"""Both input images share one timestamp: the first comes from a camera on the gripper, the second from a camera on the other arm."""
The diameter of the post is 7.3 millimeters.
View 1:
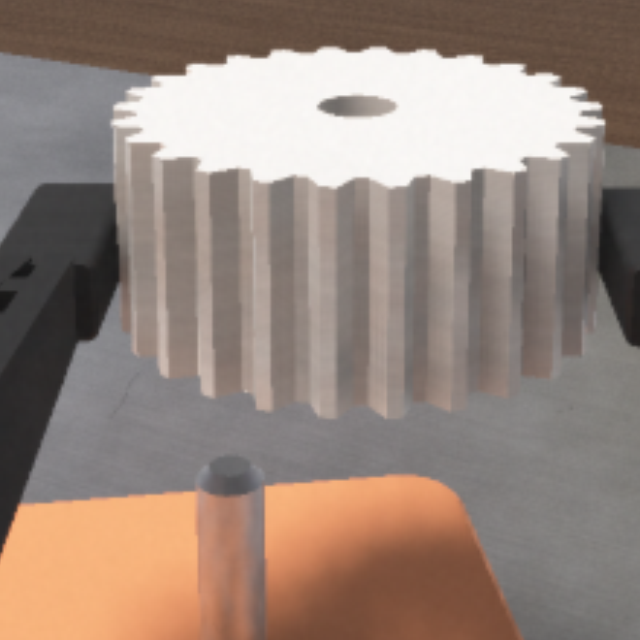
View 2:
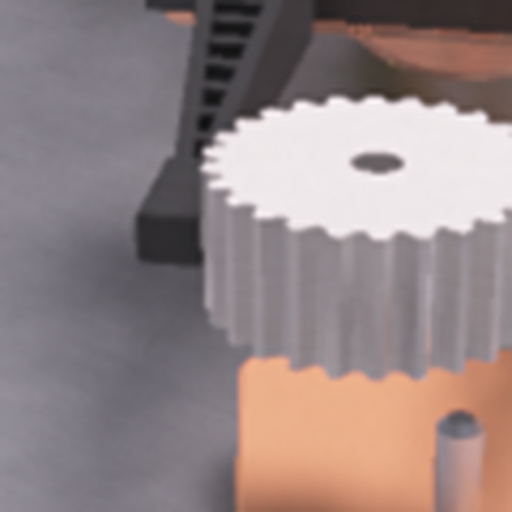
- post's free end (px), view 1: (229, 465)
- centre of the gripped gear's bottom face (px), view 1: (356, 305)
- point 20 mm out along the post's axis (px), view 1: (226, 290)
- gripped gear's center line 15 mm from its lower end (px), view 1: (357, 166)
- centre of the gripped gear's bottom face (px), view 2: (373, 298)
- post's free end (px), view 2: (460, 417)
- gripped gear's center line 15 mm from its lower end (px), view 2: (376, 203)
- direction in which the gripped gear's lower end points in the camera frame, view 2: [-0.04, 0.88, 0.46]
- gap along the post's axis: 18.6 mm
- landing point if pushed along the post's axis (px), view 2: (370, 409)
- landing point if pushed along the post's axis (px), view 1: (356, 468)
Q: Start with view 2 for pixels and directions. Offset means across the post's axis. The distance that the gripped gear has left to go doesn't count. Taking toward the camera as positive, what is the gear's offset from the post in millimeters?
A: -1.4 mm
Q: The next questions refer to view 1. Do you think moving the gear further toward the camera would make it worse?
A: Yes
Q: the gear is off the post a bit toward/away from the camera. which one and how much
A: toward, 0.9 mm
